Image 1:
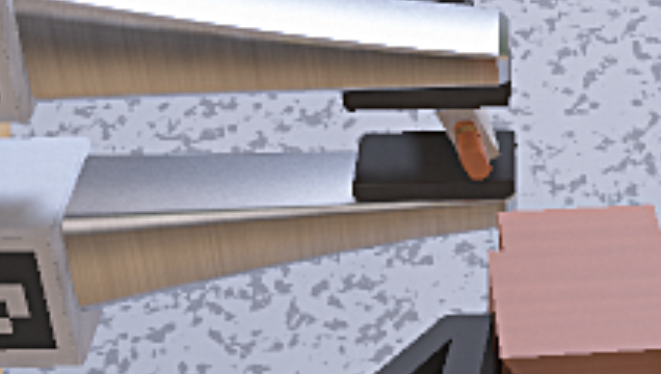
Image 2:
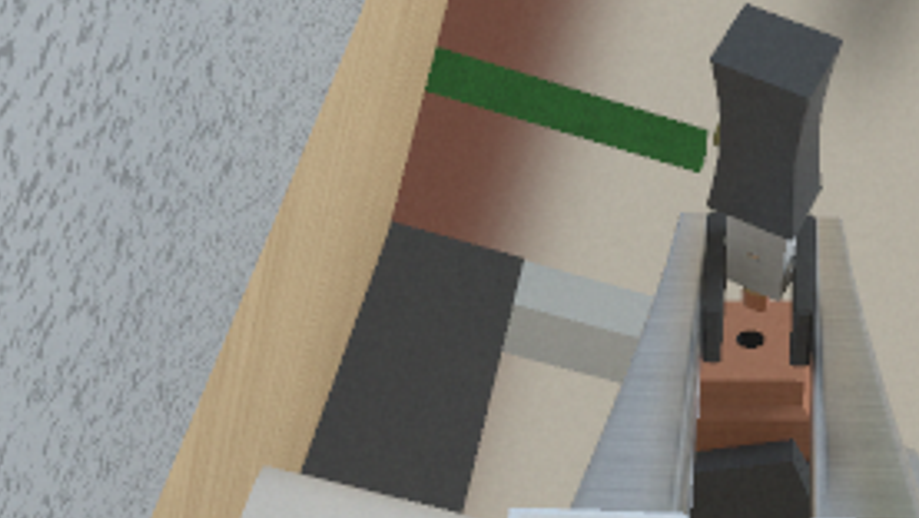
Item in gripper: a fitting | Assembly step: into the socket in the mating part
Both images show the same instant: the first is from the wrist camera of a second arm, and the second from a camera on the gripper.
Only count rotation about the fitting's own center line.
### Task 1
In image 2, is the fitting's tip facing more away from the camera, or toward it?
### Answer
away
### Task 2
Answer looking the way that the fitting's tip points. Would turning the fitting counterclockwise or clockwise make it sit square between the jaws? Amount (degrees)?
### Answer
23 deg counterclockwise
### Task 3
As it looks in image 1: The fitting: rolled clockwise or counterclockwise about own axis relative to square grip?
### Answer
counterclockwise
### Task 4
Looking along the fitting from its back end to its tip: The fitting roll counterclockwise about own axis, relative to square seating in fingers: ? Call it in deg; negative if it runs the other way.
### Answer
-23
